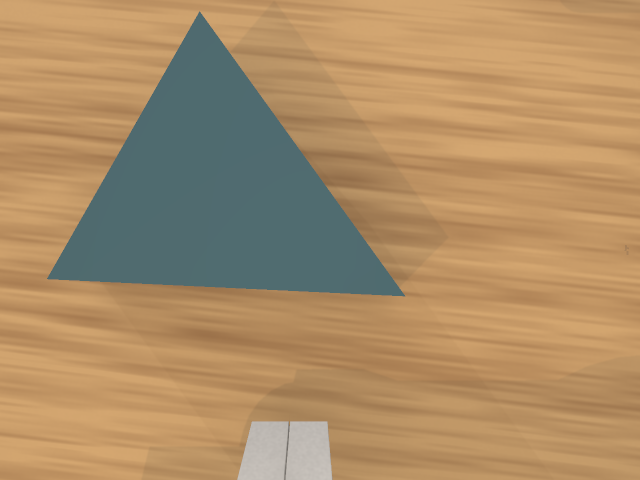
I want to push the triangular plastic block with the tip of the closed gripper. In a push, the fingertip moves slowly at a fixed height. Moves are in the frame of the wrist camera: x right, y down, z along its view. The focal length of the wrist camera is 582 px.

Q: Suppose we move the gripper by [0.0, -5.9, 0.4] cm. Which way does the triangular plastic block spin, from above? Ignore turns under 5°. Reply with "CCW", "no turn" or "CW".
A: CCW
